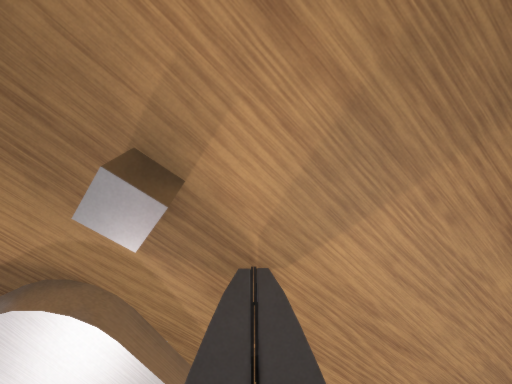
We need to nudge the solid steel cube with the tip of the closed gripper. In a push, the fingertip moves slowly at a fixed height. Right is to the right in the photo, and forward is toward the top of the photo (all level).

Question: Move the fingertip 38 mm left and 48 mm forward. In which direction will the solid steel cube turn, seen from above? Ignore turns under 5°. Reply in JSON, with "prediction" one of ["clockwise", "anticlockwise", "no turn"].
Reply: {"prediction": "anticlockwise"}

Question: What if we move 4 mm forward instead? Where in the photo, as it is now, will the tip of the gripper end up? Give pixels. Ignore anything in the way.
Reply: (253, 274)
